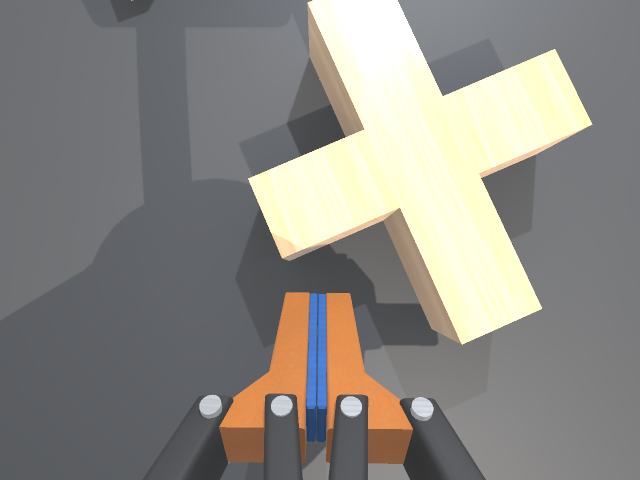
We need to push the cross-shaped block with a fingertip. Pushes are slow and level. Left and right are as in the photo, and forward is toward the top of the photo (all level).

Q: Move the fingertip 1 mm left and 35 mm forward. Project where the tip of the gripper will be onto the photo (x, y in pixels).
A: [313, 197]

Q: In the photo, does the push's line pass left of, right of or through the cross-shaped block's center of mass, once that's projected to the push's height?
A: Left of it

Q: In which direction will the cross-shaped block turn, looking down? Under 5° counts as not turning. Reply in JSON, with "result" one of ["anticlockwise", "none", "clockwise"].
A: {"result": "clockwise"}

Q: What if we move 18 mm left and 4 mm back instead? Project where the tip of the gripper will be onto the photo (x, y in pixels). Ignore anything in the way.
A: [257, 325]

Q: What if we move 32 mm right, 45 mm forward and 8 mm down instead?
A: [414, 172]

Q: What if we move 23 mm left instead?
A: [240, 310]

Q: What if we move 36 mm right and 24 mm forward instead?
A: [434, 233]
